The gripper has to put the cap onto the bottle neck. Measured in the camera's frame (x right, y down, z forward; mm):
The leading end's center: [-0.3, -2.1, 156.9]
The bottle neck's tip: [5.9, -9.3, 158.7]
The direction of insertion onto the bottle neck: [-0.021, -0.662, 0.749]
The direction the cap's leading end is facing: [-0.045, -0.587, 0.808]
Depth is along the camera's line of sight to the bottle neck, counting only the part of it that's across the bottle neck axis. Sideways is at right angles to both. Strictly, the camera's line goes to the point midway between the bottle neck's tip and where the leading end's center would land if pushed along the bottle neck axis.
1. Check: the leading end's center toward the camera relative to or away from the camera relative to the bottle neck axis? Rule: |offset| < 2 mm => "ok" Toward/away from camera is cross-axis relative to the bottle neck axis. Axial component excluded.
away

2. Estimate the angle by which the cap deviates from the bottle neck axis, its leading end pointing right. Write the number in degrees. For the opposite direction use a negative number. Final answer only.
-2

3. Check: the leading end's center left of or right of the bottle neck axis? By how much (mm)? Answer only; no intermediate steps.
left, 6.5 mm

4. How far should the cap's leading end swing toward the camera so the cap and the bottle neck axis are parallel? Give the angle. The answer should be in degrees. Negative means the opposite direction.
5
